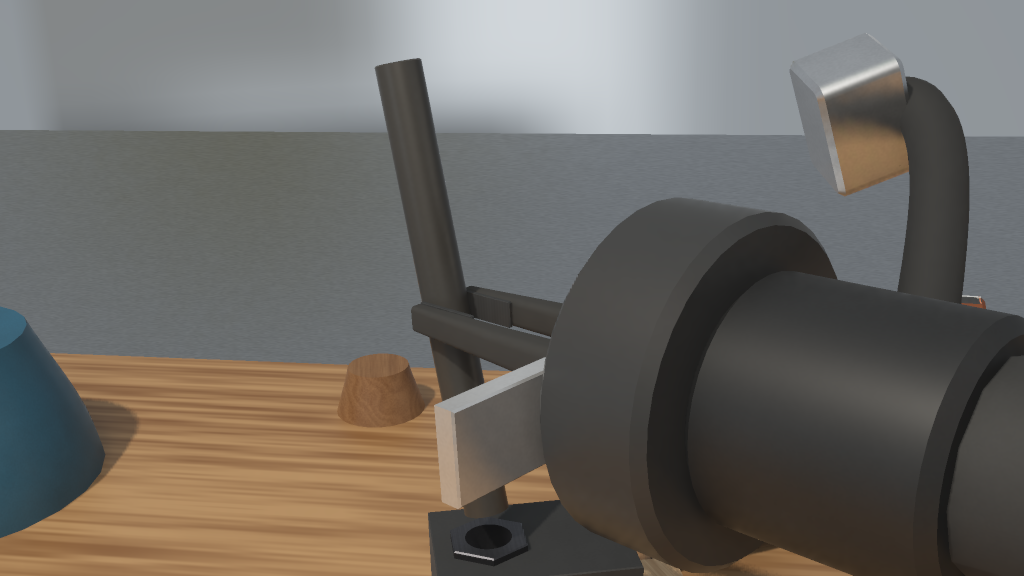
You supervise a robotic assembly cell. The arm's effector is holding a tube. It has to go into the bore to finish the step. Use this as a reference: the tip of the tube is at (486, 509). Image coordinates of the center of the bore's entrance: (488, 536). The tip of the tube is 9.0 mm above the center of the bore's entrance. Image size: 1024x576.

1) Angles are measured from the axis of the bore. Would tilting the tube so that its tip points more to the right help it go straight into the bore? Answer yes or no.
no

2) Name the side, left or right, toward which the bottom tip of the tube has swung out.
right

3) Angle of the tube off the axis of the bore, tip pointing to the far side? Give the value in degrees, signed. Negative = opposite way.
-10

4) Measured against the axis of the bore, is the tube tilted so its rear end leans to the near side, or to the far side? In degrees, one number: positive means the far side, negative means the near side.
10
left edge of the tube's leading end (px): (464, 513)
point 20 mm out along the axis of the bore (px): (486, 475)
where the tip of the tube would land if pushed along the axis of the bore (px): (487, 536)
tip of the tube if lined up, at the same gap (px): (487, 509)
